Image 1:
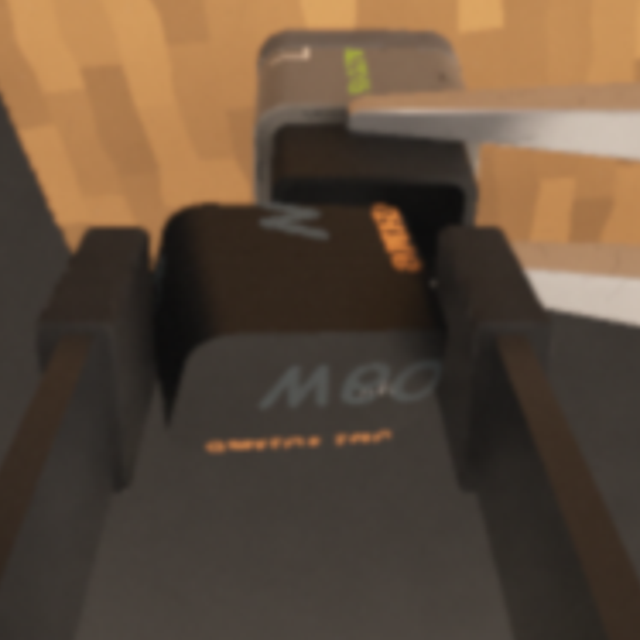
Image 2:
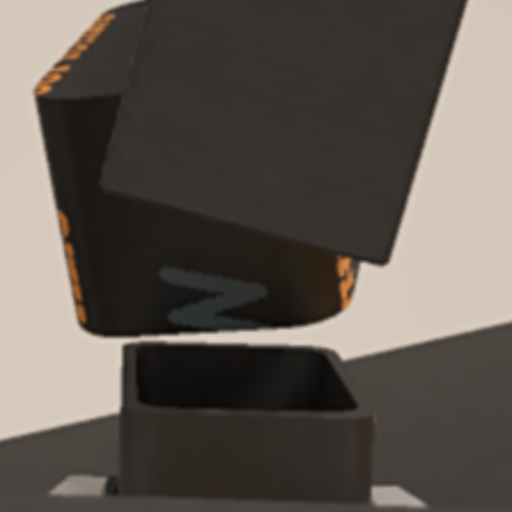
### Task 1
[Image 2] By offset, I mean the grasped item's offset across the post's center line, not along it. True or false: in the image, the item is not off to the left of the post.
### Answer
False
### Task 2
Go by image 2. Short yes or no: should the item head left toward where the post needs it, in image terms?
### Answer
No
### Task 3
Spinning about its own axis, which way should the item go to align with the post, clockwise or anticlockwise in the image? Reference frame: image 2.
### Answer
It should go anticlockwise.
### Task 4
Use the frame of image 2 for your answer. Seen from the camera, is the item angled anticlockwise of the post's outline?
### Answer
No
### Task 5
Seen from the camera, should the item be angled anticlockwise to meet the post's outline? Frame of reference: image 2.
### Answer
Yes
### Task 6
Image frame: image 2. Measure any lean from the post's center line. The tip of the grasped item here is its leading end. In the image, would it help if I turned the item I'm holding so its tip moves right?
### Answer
No
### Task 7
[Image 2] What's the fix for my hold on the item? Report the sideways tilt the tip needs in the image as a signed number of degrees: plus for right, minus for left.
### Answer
-10°
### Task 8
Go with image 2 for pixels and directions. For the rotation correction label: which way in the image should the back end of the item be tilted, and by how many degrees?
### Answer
Right, 10°
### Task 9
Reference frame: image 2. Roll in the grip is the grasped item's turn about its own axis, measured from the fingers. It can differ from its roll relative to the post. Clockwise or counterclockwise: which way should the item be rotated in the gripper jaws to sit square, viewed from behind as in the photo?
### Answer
Counterclockwise
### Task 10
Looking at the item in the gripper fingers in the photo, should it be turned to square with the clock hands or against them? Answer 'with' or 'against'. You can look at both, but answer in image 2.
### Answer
against
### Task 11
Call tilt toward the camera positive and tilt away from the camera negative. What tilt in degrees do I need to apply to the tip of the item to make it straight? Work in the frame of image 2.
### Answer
+14°
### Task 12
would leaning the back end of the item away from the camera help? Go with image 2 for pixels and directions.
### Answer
yes
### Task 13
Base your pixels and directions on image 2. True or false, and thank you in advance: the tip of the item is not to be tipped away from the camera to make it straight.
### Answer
True
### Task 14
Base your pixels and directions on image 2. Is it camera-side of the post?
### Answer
No.
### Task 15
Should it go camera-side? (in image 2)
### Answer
Yes.
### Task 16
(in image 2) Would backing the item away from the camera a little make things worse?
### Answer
Yes
